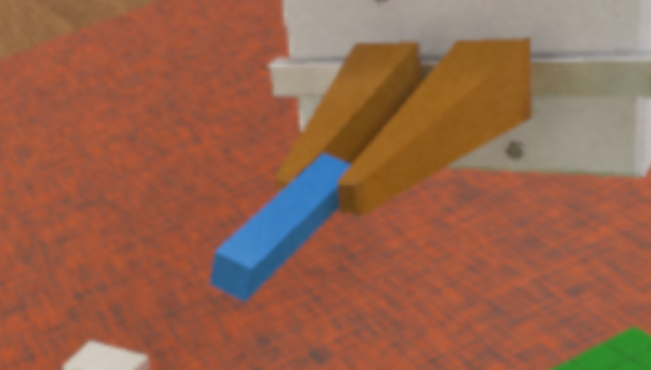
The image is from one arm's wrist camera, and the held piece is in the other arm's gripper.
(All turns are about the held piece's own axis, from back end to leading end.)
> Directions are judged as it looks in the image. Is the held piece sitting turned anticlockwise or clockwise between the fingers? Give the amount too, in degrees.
21 degrees clockwise
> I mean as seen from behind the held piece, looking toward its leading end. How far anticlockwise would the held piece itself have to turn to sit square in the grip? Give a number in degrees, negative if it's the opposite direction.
-21
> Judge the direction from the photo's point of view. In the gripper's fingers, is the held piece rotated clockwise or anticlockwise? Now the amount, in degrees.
21 degrees clockwise
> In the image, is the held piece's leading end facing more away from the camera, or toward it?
toward
